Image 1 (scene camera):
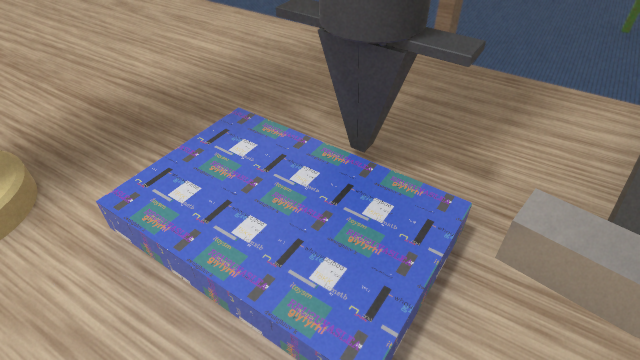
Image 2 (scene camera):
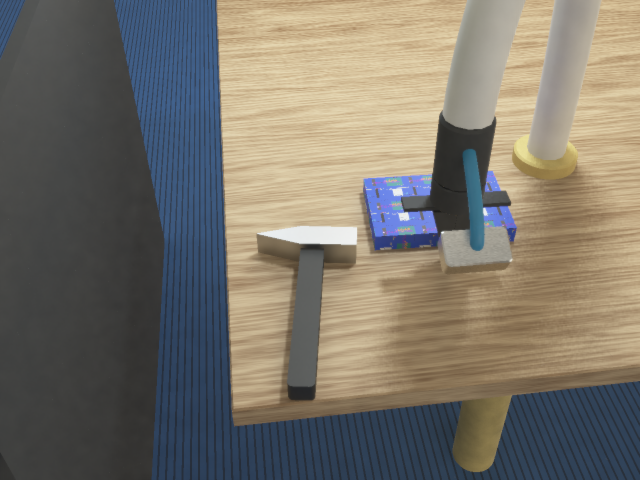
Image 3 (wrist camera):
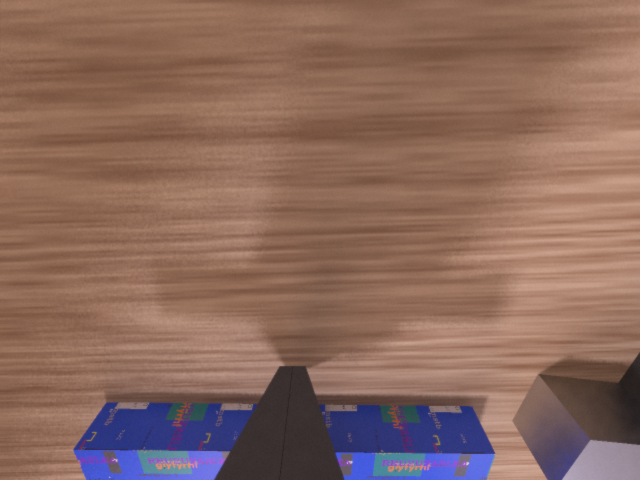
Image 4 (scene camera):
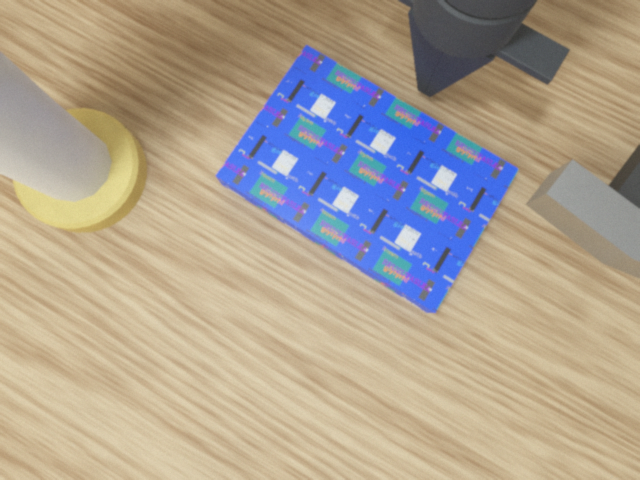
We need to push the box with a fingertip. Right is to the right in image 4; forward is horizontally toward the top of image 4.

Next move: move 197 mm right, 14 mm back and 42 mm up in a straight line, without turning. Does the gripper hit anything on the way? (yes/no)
no
